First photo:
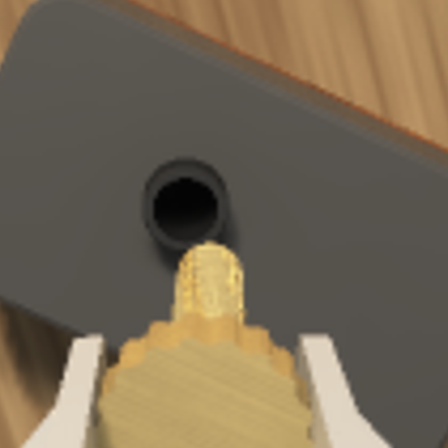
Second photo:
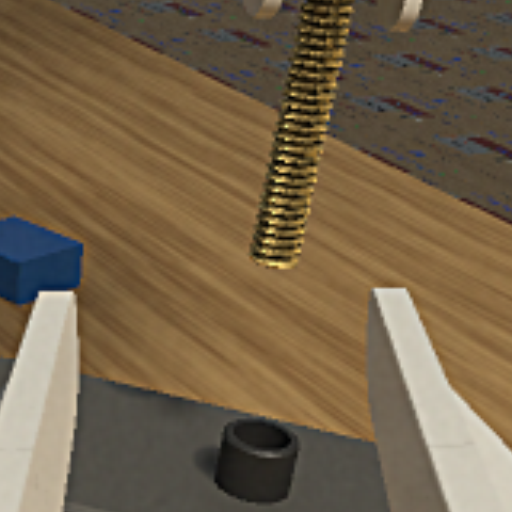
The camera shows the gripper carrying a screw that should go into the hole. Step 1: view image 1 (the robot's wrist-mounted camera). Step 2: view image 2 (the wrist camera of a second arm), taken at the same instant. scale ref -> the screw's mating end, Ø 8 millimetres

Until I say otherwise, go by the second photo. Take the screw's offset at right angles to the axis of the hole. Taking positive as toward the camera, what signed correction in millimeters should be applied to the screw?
+1.6 mm
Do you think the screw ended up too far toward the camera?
No
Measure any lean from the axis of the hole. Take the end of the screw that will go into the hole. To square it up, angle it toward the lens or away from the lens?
Away from the lens
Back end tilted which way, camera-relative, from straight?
Away from the camera.
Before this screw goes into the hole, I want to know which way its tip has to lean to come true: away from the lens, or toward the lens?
Away from the lens
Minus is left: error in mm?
-3.8 mm
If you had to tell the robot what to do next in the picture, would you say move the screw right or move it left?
I'd say move it right.
